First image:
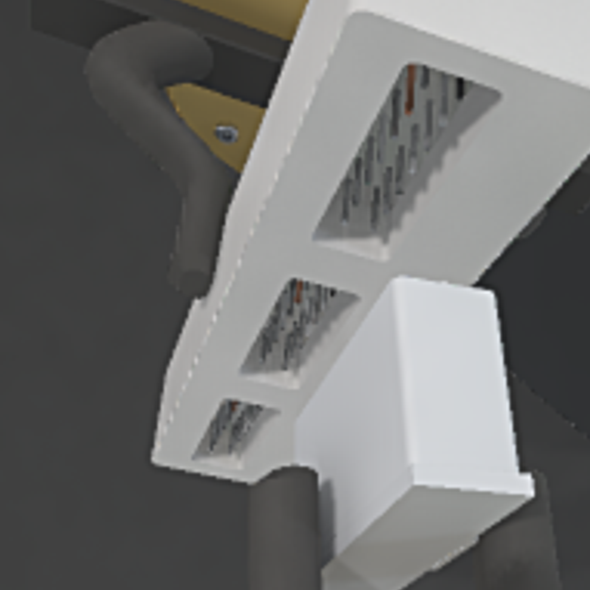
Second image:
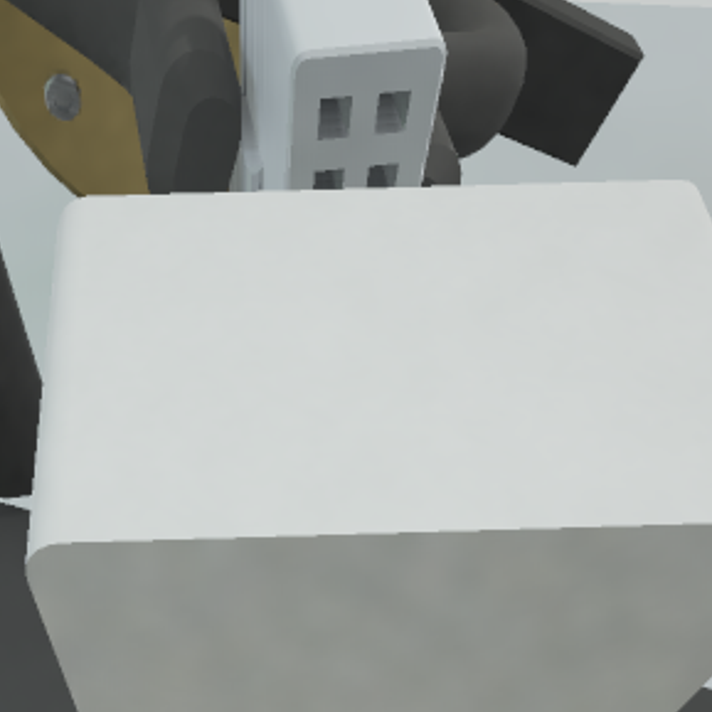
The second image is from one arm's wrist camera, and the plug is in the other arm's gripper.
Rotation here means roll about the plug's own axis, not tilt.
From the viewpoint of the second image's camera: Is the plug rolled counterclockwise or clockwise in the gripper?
Counterclockwise
